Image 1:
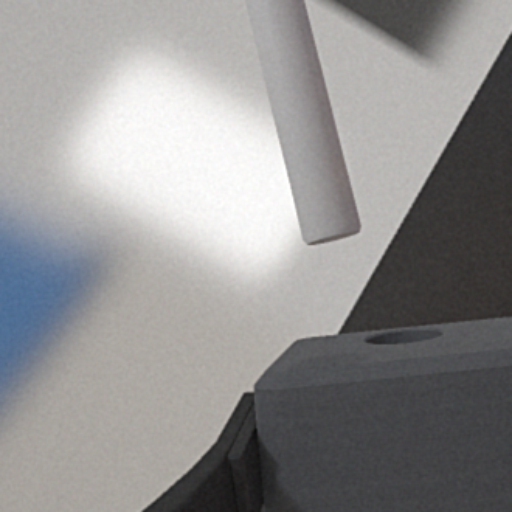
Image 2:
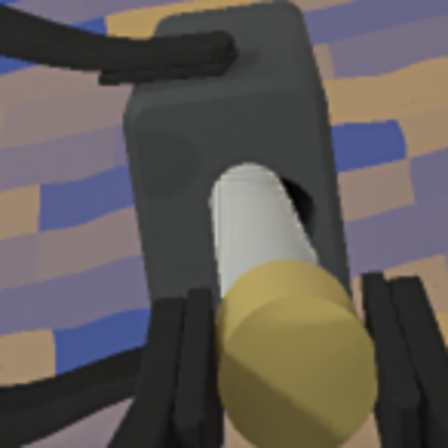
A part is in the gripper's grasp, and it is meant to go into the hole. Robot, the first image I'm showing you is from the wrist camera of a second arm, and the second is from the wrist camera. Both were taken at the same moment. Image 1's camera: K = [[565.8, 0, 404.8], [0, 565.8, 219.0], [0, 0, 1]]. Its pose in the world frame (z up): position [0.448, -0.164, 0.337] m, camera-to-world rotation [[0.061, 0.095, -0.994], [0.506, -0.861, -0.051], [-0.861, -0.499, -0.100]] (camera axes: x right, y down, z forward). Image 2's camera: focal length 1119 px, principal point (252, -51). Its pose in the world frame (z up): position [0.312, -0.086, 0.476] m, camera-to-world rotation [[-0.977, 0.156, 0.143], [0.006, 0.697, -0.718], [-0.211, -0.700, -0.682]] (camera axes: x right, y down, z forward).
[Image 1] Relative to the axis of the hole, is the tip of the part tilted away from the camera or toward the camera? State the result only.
toward
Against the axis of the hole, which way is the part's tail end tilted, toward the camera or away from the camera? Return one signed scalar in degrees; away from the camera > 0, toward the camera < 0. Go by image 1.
+5
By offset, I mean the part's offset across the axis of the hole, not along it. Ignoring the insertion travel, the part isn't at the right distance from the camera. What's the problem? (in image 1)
It's too close to the camera.
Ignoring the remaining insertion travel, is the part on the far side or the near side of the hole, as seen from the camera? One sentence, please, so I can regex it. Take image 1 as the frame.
It is on the near side.
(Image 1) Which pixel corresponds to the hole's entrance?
(404, 335)
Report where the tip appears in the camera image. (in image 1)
(333, 238)
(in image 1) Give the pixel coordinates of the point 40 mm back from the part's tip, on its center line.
(284, 39)
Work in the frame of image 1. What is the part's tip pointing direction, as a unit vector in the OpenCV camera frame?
[0.25, 0.96, -0.10]
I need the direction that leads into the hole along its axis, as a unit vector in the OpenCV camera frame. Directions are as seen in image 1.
[0.10, 0.99, -0.03]
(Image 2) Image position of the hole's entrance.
(273, 220)
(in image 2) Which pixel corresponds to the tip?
(248, 200)
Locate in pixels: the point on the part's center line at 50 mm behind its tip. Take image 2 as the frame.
(275, 295)
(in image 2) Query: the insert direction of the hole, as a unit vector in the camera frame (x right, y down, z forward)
[-0.01, -0.14, 0.99]
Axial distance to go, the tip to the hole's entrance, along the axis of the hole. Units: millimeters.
20 mm
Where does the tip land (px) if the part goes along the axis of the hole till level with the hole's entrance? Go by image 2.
(247, 158)
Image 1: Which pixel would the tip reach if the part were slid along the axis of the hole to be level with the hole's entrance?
(343, 344)
